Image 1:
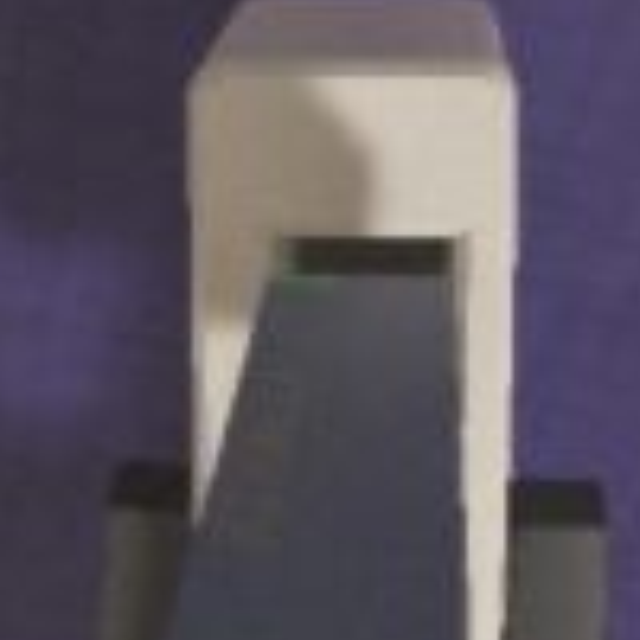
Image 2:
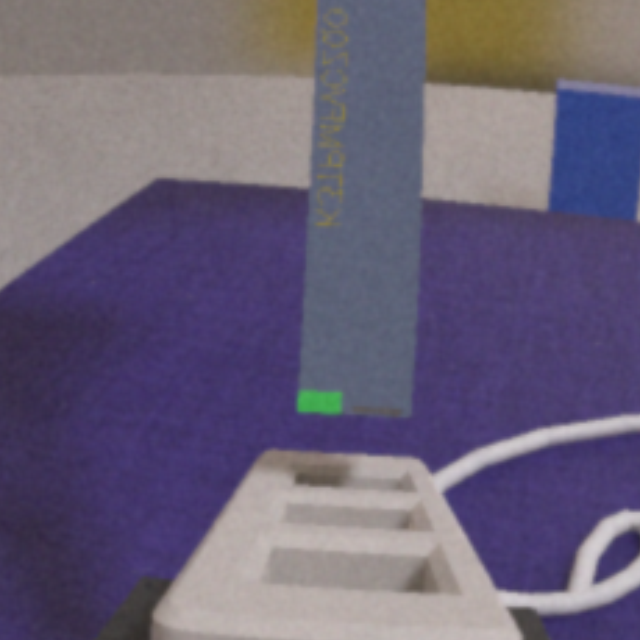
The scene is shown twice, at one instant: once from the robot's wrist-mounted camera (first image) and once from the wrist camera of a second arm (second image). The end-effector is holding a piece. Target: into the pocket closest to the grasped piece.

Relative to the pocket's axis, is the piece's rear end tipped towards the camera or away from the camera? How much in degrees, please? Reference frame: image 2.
0 deg
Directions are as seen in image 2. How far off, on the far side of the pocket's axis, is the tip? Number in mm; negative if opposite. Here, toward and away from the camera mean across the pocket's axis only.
+0.1
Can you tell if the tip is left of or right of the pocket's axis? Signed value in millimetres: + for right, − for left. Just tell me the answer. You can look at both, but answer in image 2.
0.0
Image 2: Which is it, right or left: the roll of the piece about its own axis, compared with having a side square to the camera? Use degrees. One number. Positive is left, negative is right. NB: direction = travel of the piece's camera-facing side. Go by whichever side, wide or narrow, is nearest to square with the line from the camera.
-1
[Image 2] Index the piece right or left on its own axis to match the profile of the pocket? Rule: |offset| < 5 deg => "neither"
neither
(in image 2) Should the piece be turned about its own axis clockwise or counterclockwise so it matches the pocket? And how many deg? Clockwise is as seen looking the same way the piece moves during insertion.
0 deg
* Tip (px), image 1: (359, 362)
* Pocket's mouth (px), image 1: (362, 328)
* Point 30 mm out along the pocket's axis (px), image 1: (351, 441)
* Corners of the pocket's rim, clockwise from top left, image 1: (271, 240), (454, 241), (451, 414), (272, 412)
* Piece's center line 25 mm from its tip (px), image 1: (349, 465)
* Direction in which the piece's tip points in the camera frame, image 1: [0.18, -0.20, 0.96]
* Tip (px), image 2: (353, 409)
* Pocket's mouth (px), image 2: (348, 476)
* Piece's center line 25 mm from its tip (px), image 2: (362, 246)
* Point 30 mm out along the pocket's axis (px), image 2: (360, 282)
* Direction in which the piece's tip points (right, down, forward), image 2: [-0.05, 1.00, 0.01]
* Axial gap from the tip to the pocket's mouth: 10.4 mm
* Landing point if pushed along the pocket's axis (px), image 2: (349, 476)
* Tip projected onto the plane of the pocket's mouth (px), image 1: (362, 327)
